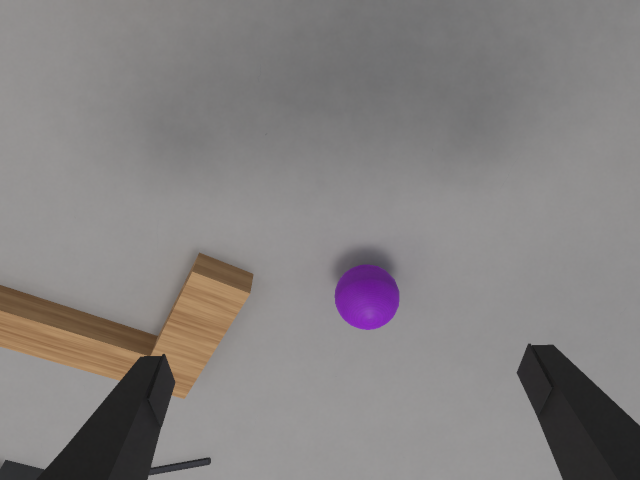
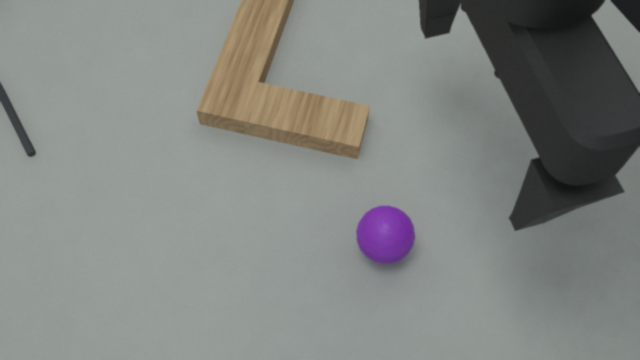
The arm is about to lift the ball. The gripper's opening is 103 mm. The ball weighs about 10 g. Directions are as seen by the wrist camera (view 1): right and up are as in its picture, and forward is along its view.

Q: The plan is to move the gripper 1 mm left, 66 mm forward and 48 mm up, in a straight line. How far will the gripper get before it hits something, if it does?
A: All the way

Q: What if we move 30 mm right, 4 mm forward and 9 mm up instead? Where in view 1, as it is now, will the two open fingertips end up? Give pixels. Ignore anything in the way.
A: (273, 334) and (612, 324)

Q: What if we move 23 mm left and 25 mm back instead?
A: (34, 400) and (474, 388)

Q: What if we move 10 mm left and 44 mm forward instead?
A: (185, 334) and (444, 327)
